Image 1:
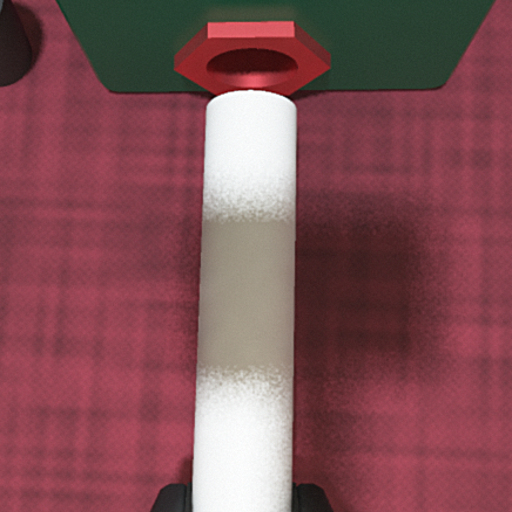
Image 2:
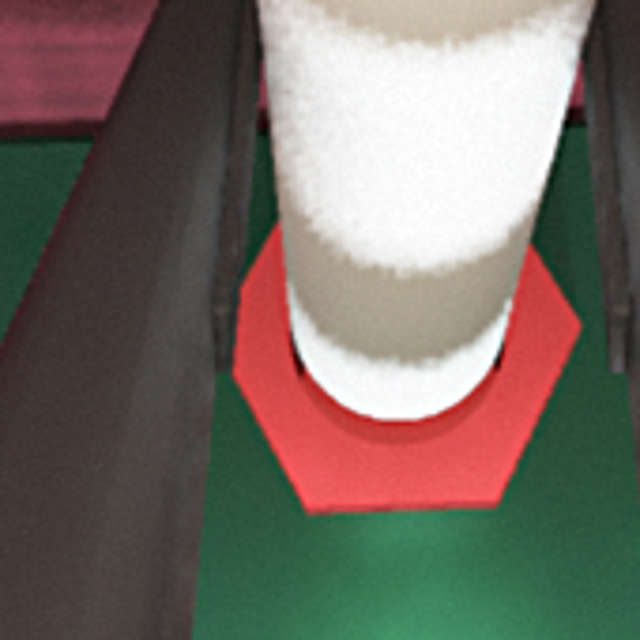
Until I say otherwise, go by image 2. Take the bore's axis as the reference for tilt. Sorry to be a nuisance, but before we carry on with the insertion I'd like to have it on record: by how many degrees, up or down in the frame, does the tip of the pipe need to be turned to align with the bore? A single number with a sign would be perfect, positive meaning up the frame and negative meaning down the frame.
-3°
